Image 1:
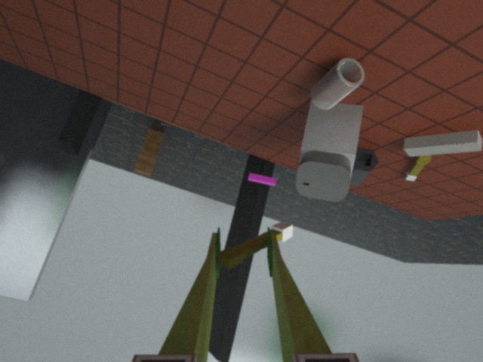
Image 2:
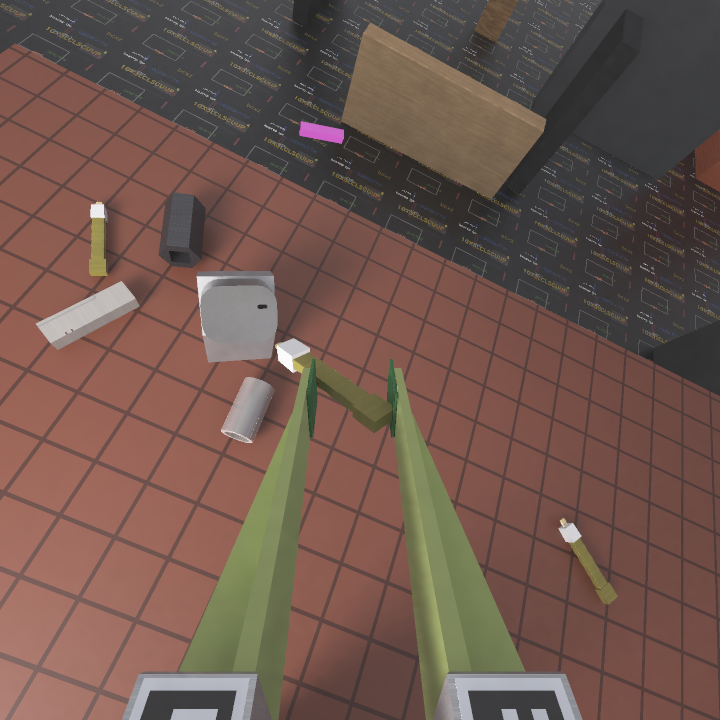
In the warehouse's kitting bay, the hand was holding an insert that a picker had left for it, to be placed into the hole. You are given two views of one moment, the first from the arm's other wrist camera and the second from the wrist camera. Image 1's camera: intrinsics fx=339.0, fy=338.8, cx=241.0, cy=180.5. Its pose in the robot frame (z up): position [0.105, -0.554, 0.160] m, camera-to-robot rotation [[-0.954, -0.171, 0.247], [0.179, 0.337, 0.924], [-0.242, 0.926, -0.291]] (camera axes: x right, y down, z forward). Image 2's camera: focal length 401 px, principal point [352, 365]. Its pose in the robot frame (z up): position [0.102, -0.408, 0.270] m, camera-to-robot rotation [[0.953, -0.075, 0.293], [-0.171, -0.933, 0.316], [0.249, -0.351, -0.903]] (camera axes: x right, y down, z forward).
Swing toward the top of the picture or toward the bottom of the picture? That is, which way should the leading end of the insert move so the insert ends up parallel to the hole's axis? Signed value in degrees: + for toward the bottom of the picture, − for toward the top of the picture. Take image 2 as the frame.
+10
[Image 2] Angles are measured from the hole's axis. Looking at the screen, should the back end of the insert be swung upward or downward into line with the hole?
upward
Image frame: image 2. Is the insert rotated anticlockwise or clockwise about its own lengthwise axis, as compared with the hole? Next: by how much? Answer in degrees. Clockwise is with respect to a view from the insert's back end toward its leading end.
8 degrees anticlockwise
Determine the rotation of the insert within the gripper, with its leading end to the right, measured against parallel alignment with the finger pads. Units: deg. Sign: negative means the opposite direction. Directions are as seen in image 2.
-43
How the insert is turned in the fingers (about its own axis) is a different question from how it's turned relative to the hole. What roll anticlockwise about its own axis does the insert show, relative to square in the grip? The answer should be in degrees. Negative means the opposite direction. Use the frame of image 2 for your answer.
-1
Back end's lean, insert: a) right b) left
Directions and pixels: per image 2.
a
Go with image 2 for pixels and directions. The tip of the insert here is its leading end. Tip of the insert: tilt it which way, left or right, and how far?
26° to the right
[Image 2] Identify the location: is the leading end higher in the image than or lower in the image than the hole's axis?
Lower
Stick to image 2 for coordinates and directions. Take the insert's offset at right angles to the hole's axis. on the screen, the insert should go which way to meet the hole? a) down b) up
b
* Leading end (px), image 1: [291, 226]
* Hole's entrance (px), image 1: [305, 183]
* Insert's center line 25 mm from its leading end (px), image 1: [266, 239]
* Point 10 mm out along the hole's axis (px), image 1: [304, 190]
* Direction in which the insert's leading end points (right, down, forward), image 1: [0.68, -0.19, 0.71]
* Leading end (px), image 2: [278, 344]
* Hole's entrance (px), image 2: [262, 306]
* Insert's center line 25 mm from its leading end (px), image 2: [316, 371]
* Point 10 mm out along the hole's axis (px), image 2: [264, 311]
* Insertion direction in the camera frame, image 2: [-0.30, -0.37, 0.88]
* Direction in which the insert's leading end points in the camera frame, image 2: [-0.68, -0.44, 0.59]
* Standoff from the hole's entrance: 59.7 mm
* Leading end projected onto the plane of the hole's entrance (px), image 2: [263, 309]
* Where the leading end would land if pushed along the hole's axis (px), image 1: [305, 182]
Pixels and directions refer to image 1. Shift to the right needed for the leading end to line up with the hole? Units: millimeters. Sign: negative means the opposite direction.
+0.7
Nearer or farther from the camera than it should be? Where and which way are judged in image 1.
nearer
